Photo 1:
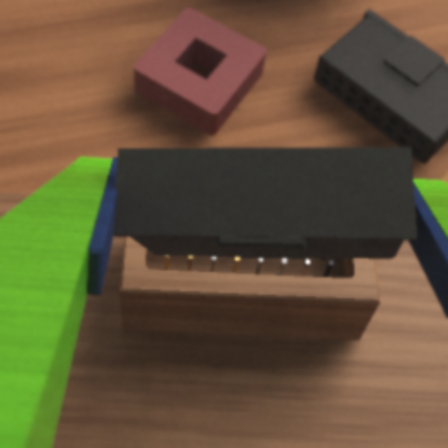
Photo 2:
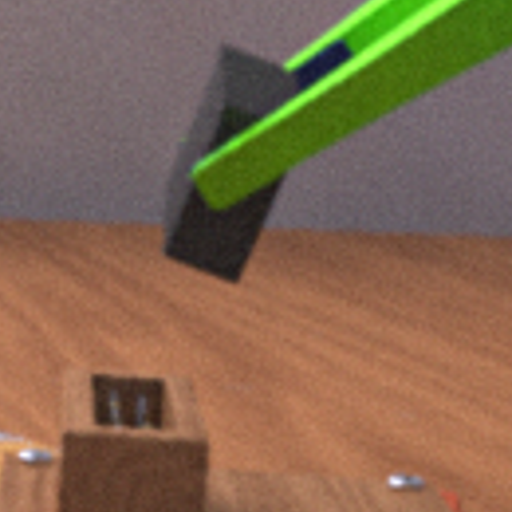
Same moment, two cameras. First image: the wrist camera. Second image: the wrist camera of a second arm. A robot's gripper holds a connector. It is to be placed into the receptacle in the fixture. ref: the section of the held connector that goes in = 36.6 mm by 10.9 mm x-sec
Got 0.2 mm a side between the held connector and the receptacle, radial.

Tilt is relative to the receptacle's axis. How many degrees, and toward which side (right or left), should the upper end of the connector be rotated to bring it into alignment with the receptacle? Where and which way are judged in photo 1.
6° to the right
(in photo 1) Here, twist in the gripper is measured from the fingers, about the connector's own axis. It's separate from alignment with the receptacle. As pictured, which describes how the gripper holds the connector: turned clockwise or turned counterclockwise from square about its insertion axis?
It's held turned counterclockwise from square.
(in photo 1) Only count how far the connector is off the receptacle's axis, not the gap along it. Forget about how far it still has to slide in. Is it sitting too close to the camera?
Yes
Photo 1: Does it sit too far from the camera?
No.
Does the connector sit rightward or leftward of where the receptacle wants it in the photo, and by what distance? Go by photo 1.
Rightward, 2.5 mm
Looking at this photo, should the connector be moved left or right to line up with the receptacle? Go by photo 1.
It should be moved left.
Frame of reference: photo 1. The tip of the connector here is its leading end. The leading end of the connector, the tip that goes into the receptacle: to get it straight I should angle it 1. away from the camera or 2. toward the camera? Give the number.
2
